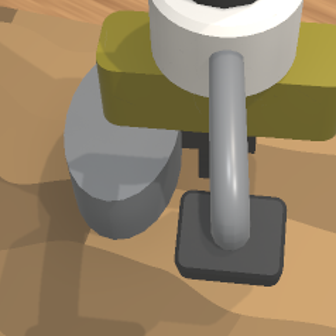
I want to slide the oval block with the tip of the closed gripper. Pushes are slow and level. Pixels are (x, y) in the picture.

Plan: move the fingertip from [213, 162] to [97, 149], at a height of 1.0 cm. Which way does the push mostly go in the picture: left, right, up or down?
left

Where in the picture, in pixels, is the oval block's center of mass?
[125, 141]

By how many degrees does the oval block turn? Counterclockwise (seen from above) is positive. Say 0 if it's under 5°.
0
